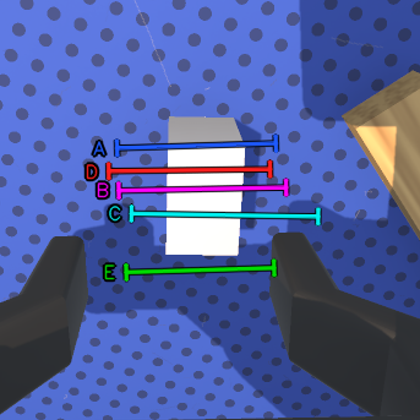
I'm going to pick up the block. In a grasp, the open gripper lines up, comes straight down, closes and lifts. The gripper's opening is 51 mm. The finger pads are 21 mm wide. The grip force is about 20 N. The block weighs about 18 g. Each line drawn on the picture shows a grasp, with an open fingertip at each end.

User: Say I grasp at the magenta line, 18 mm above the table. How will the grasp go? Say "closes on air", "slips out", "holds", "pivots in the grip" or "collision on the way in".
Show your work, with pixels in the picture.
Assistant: Open fingertips: (118, 190) and (286, 187)
Way in: clear.
The fingers overlap it by 10 mm from their tips.
Width at the pads: 21 mm
Once gripped, the pads press on it head-on.
Weight: about 18 g
Center of mass: (201, 182), 1 mm horizontally from the middle of where it's gripped
The pads can hold that.
Answer: holds
